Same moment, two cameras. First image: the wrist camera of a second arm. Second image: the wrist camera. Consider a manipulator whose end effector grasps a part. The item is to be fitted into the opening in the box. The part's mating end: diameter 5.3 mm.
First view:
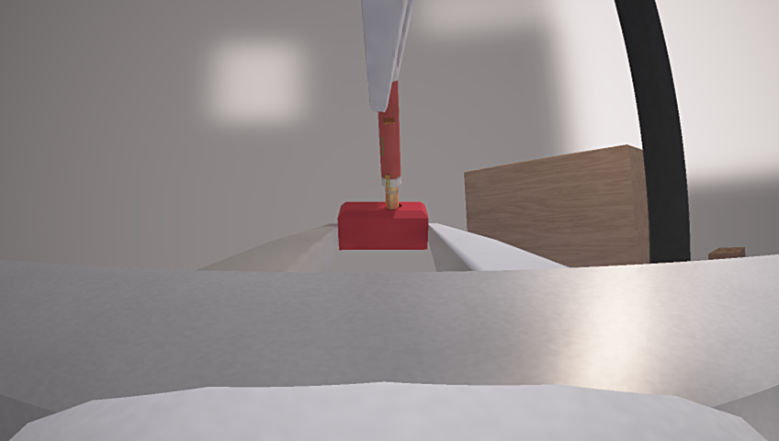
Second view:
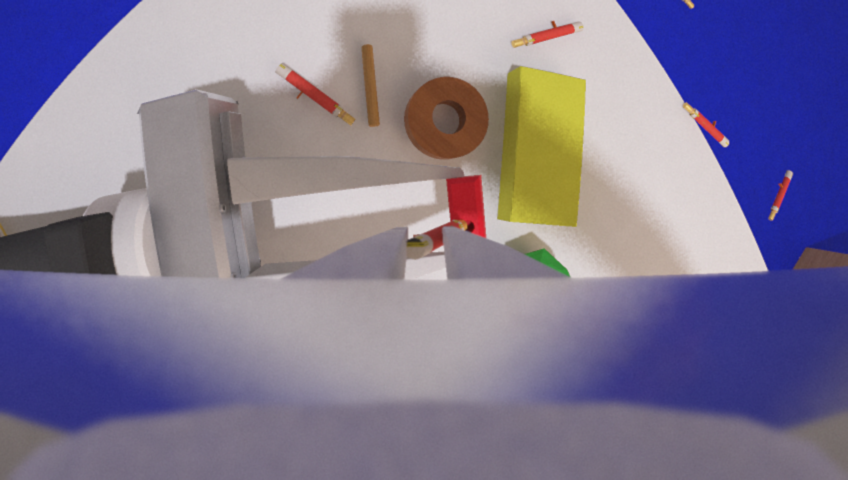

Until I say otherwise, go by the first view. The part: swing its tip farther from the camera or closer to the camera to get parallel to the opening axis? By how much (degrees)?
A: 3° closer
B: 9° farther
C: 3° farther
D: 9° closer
D
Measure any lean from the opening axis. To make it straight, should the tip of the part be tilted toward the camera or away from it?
The tip should be tilted 9° toward the camera.
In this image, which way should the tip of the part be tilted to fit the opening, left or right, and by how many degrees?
Left, 2 degrees
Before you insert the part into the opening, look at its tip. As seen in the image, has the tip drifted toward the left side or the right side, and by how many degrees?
The right side, 2 degrees
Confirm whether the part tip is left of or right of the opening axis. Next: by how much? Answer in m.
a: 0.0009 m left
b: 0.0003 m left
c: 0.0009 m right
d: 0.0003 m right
a
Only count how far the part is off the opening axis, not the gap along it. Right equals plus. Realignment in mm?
0.9 mm
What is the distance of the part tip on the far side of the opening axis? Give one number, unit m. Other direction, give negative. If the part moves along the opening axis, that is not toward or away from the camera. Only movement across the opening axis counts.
-0.0028
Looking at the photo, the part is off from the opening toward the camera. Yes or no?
Yes
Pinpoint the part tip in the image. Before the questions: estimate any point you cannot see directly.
(392, 206)
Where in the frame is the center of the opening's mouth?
(394, 205)
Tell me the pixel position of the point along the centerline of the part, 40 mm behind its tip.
(388, 109)
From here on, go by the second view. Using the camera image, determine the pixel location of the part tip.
(461, 225)
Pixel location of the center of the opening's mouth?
(468, 226)
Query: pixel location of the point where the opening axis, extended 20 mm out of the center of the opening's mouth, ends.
(463, 235)
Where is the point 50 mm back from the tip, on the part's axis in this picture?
(424, 244)
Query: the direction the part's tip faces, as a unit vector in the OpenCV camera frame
[0.35, -0.16, 0.92]
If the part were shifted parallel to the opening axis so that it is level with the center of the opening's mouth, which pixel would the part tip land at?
(461, 225)
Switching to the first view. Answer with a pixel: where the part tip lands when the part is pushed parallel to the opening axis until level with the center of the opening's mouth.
(392, 207)
